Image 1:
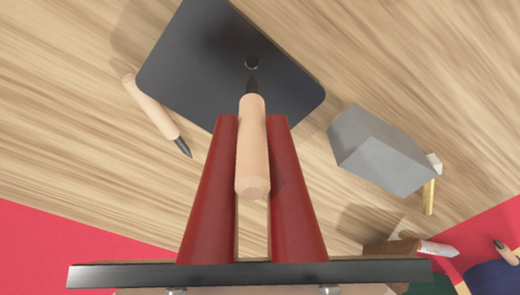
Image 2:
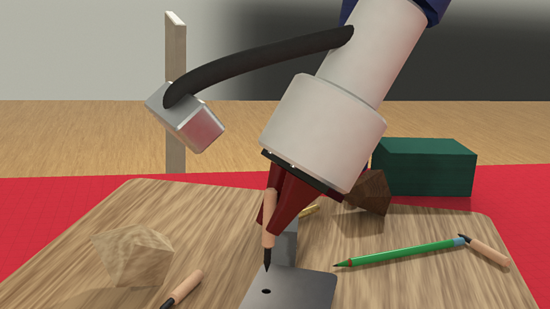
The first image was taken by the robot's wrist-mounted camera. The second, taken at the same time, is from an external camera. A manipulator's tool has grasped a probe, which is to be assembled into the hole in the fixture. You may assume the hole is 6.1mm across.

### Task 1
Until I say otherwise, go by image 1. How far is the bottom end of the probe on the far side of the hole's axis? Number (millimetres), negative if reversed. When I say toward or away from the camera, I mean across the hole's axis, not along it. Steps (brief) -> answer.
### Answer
Image 1: tip at (251,76), hole at (252,62)
Image 2: tip at (266,272), hole at (266,291)
Let g be the gap along the axis, d the offset away from image 1's camera, and s the offset to the right in image 1
s ≈ -0.2 mm
In image 1 it looks 6.0 mm out along the axis: 0.4 g + 0.91 d = 6.0
In image 2 it looks 13.9 mm out along the axis: 0.86 g + 0.24 d + 0.45 s = 13.9
Solving: g = 16.4 mm, d = -0.6 mm
=> -0.6
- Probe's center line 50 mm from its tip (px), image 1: (252,152)
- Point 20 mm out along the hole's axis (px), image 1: (252,82)
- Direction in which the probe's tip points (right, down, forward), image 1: [-0.02, -0.65, 0.76]
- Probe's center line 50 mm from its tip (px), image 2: (269,209)
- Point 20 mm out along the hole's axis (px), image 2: (267,267)
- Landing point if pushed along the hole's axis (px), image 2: (265,291)
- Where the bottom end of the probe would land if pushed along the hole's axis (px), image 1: (251,61)
